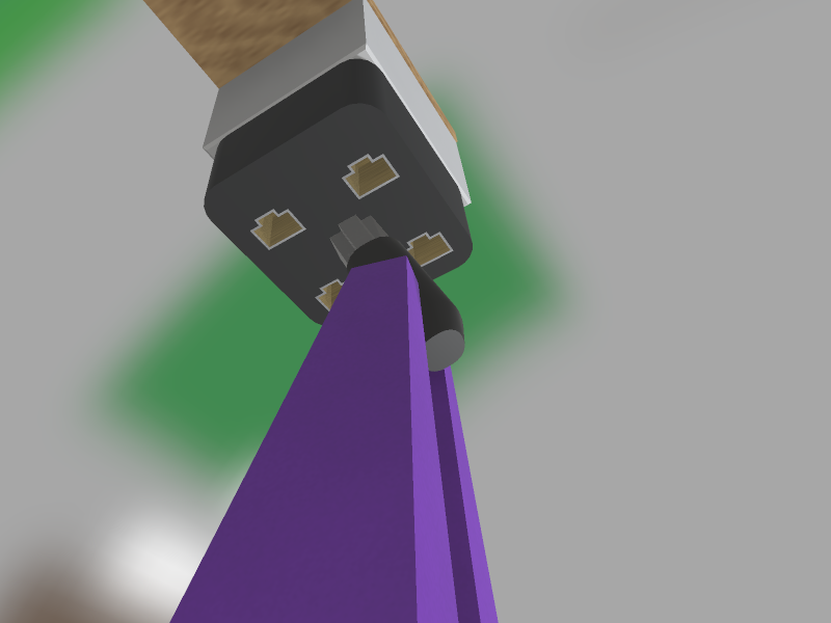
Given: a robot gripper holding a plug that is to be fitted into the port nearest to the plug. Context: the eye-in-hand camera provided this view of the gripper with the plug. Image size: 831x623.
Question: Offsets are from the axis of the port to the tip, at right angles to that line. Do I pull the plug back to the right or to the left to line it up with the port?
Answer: right
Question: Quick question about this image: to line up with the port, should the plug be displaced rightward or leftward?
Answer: It should be displaced rightward.
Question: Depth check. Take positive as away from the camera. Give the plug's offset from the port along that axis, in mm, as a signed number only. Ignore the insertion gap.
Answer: +1.8
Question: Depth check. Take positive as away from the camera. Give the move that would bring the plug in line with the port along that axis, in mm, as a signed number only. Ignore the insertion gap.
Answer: -1.8
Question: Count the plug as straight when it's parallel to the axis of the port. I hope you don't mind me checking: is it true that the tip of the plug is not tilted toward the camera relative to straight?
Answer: Yes
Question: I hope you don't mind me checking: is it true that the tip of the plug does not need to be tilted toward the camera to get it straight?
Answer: No
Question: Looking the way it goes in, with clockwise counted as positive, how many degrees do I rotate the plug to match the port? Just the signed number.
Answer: -13
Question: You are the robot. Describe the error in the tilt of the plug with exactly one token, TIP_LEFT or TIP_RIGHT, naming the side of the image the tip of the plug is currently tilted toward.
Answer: TIP_LEFT
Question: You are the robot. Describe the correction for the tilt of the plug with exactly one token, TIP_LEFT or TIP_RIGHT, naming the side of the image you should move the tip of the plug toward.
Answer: TIP_RIGHT
